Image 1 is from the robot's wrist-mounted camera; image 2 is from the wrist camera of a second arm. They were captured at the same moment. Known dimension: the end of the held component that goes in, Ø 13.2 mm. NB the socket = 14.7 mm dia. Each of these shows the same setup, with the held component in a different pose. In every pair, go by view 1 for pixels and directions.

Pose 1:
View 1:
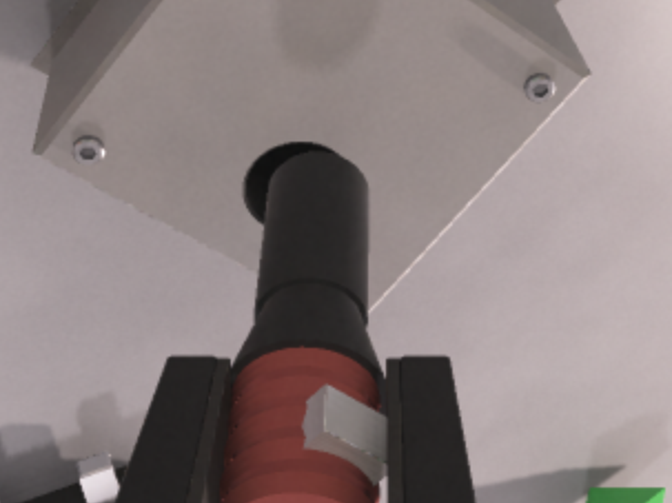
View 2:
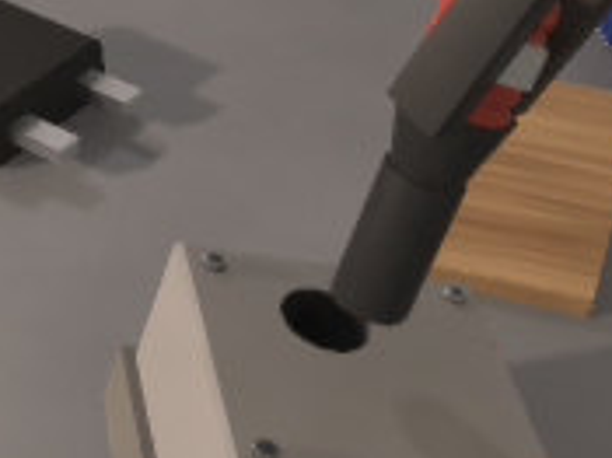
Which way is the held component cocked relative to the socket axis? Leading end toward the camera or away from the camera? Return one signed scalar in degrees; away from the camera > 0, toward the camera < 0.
-4.0
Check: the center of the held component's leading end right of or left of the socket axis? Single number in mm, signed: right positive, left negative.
2.8
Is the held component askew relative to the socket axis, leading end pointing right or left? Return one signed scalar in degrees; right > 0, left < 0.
7.2
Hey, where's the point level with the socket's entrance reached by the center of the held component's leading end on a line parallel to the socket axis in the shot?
[313, 149]
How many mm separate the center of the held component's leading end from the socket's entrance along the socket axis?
9.7 mm

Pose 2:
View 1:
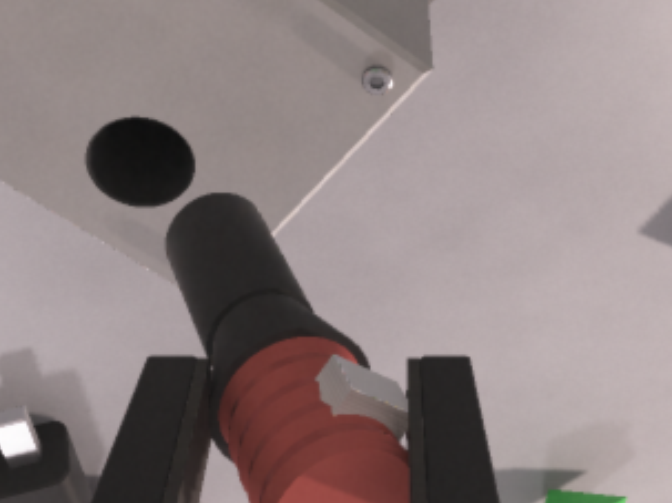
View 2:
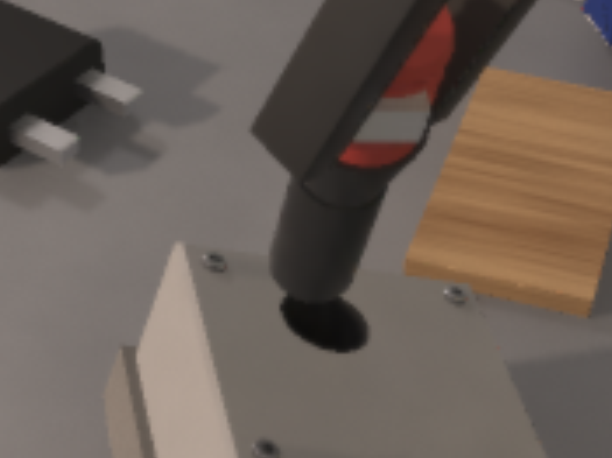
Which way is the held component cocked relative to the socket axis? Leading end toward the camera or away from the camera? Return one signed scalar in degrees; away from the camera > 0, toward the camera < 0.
11.0
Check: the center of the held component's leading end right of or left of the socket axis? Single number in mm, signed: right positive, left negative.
11.9
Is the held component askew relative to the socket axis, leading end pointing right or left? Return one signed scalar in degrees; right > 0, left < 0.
-18.4
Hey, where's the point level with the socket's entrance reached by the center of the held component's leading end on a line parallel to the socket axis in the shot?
[226, 166]
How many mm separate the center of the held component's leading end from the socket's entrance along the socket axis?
15.5 mm

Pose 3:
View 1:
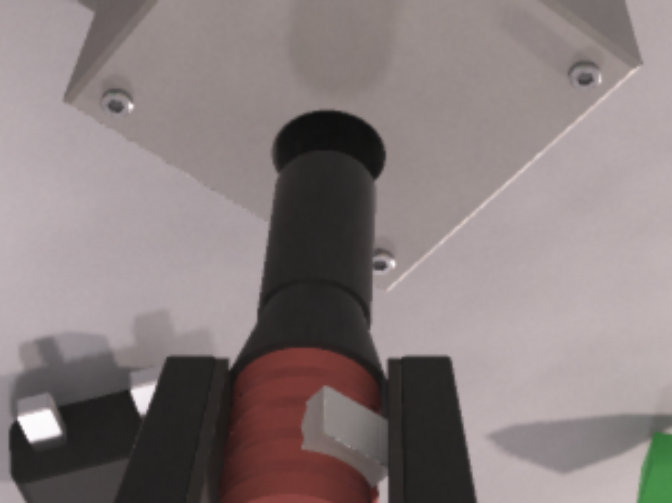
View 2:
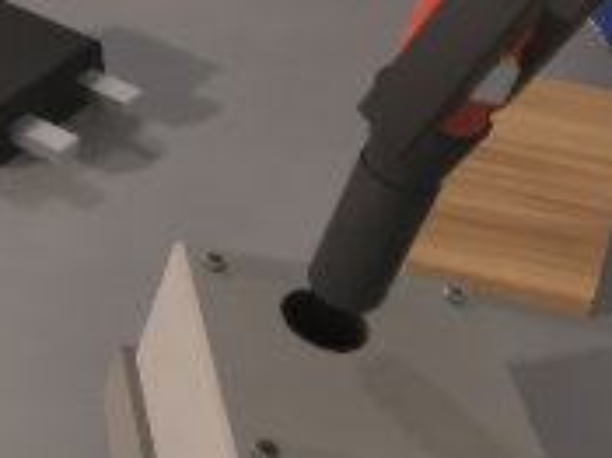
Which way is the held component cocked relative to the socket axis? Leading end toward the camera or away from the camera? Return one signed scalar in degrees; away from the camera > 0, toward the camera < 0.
0.6
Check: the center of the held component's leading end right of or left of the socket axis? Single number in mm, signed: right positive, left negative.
-0.1
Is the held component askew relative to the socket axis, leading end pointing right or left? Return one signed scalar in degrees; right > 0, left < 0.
0.6
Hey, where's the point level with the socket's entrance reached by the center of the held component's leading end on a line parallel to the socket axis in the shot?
[328, 151]
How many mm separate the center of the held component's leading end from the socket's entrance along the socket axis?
7.6 mm

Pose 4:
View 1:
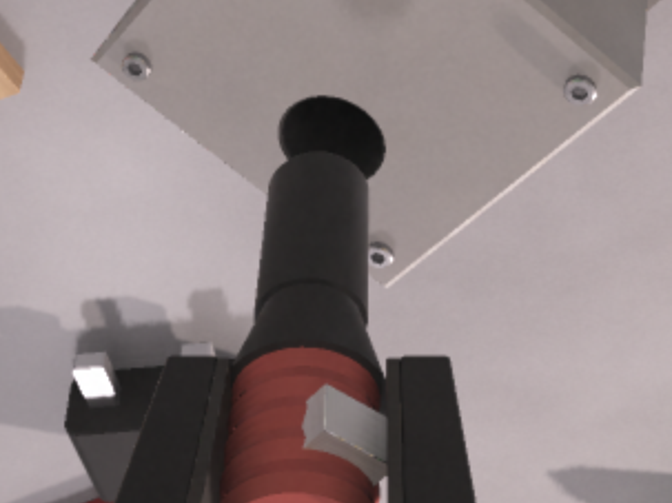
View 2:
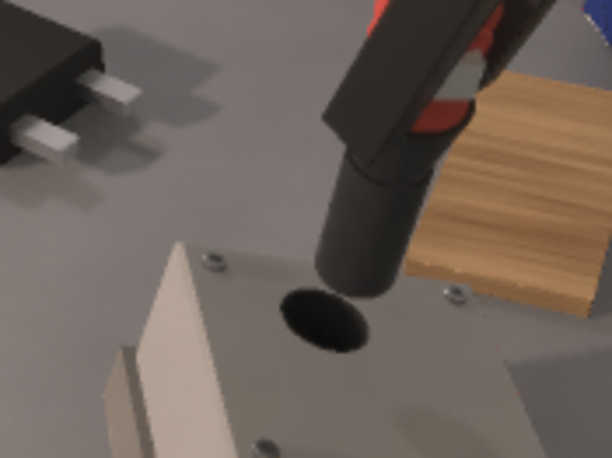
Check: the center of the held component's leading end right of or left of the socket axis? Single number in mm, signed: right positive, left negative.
0.9
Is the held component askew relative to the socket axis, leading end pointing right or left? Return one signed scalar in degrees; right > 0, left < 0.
-11.9
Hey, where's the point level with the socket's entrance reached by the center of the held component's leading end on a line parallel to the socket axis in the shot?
[341, 134]
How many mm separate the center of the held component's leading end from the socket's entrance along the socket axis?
12.5 mm
